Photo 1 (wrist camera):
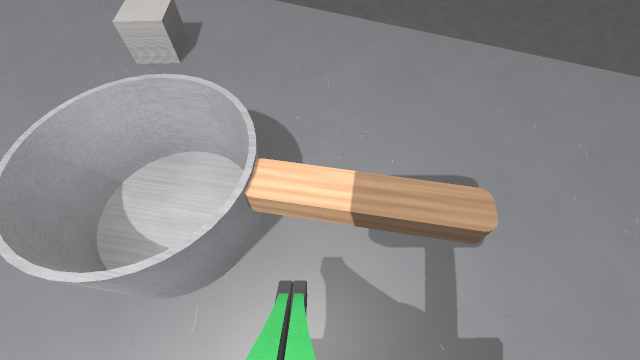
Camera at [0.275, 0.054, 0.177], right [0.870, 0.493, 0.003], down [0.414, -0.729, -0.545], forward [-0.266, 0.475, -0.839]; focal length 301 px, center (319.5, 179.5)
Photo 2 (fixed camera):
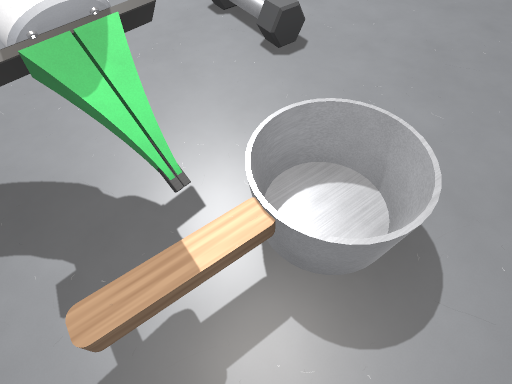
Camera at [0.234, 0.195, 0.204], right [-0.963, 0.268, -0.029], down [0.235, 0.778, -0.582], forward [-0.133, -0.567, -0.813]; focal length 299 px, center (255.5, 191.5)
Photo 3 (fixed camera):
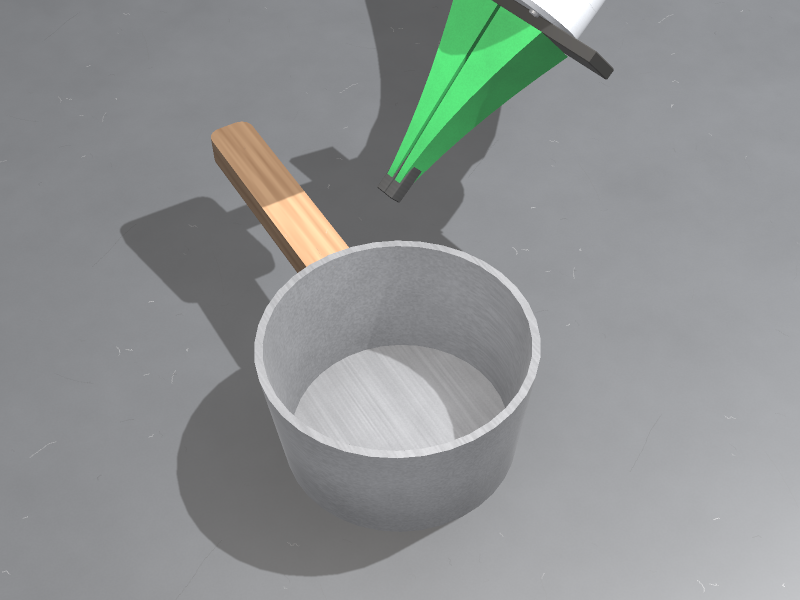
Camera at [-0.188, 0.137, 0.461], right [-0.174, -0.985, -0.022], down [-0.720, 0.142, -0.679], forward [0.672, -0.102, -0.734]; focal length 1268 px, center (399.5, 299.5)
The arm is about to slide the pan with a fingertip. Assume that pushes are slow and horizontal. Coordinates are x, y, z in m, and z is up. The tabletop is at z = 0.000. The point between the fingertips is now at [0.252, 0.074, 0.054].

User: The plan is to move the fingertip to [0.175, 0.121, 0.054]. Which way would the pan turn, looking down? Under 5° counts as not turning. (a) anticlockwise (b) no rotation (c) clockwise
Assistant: a

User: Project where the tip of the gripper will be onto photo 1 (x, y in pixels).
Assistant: [218, 136]

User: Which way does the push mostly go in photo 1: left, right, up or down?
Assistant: up

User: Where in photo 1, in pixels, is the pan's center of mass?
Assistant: [176, 196]

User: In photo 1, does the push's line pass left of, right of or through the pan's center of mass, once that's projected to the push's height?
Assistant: Right of it

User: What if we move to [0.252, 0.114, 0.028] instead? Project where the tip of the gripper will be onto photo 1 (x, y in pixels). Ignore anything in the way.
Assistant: [337, 232]

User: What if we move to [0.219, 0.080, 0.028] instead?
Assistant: [246, 256]

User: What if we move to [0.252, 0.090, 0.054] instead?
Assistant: [313, 254]
